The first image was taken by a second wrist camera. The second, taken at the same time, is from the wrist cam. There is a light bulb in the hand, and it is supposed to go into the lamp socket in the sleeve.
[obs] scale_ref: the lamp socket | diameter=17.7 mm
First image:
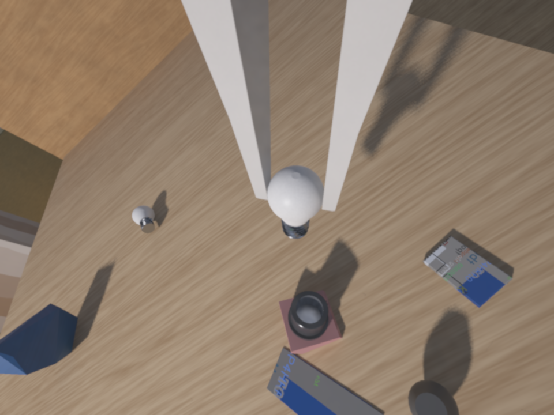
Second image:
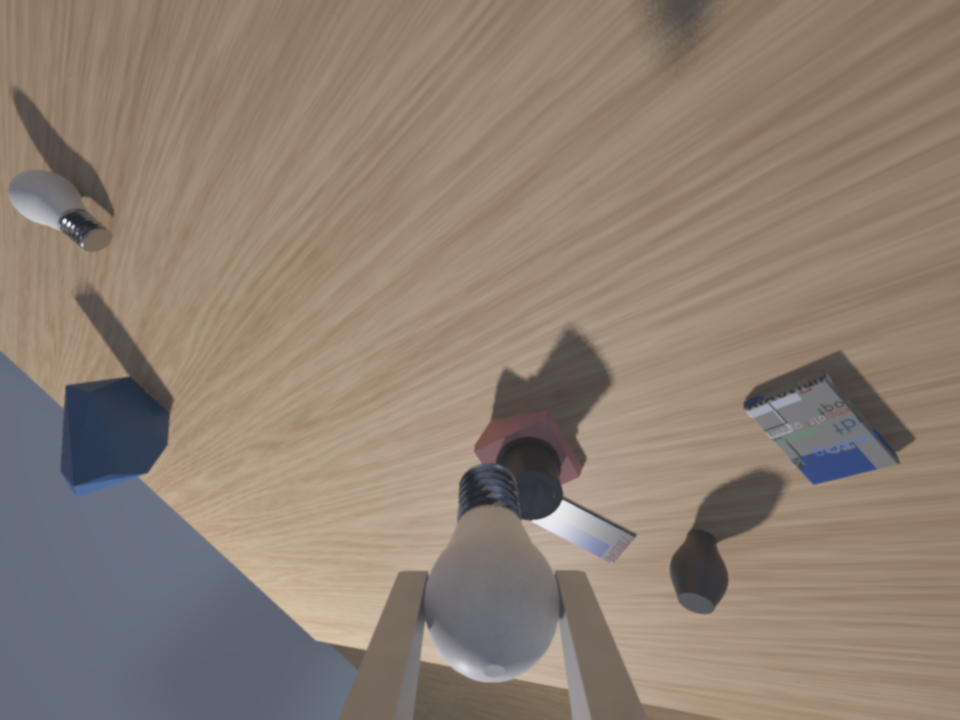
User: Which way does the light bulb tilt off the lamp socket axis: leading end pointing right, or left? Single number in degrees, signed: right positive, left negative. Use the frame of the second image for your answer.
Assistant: 0
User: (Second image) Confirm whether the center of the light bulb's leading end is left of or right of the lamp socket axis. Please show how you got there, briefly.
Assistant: Leading end at [487, 484], lamp socket at [532, 496]
Gap along the axis ≈ 37.8 mm
Pushed straight in, it lands at [487, 419]
Its miss has a component of 37.6 px left
Scale that way ≈ 2.63 px/mm
Offset = 37.6 / 2.63 = 14.3 mm
Answer: Left
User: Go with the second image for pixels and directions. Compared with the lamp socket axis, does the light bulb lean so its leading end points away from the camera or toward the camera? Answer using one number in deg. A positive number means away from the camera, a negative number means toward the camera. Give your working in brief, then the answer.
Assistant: If it were straight, the light bulb would be seen about 37° from end-on
It's seen about 43° from end-on
Its tail end leans 43 - 37 = 6° away from the camera, so its leading end points toward the camera
Answer: -6
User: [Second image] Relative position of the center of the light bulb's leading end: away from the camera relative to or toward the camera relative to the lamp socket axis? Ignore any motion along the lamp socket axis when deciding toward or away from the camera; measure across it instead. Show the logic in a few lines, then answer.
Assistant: The second image: leading end at [487, 484], lamp socket at [532, 496]
The first image: leading end at [295, 227], lamp socket at [309, 308]
Let g be the gap along the axis, d the offset away from the second image's camera, and s the offset to the right in the second image
s ≈ -14.3 mm
In the second image it looks -5.1 mm out along the axis: 0.63 g + 0.78 d + 0.05 s = -5.1
In the first image it looks 45.0 mm out along the axis: 0.31 g - 0.95 d + 0.07 s = 45.0
Solving: g = 37.7 mm, d = -36.1 mm
Answer: Toward
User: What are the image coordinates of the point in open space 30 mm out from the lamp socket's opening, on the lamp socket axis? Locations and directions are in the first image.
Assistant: [312, 291]
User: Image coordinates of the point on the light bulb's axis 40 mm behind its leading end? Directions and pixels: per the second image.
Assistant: [492, 619]
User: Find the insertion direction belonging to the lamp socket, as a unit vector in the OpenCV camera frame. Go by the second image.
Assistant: [0.00, -0.37, 0.93]
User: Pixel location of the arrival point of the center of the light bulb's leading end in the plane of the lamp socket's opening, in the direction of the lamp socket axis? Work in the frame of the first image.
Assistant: [294, 256]
